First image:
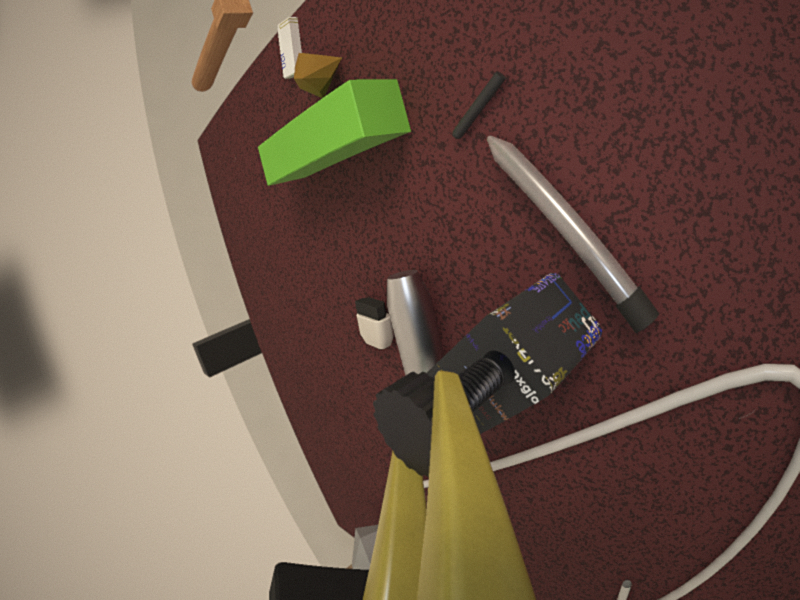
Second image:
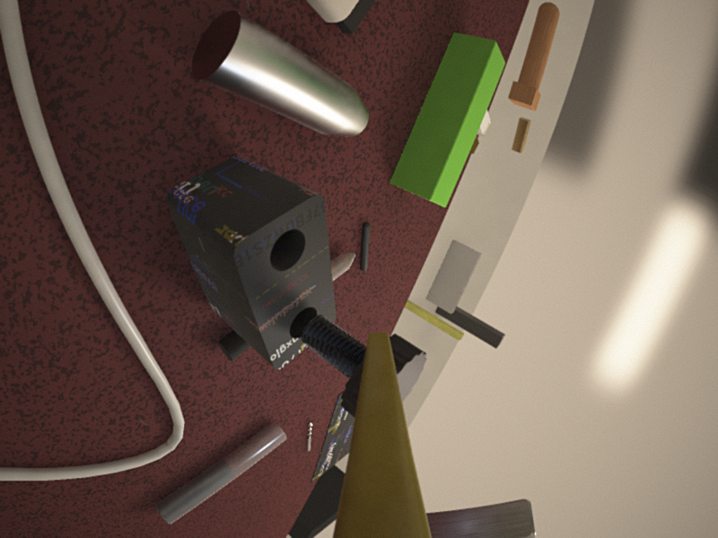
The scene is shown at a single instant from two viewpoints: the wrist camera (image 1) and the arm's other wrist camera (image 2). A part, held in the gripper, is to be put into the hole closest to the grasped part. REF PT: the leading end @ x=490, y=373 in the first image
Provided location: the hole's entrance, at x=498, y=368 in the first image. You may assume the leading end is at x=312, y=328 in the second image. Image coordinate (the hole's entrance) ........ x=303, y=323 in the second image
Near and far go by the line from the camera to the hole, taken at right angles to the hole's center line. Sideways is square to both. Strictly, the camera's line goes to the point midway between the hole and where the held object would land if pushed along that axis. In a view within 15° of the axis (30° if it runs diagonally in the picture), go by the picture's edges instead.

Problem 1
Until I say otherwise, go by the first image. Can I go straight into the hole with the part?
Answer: Yes. It's lined up and straight, so slide it straight in.
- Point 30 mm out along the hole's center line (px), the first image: x=437, y=416
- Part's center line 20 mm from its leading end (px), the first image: x=449, y=405
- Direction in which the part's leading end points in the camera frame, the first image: [0.72, -0.35, 0.60]
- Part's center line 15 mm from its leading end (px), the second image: x=345, y=353
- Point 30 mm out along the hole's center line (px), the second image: x=369, y=372
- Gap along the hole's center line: 4.2 mm
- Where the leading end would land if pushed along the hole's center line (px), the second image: x=304, y=322
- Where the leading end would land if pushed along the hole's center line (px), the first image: x=497, y=367
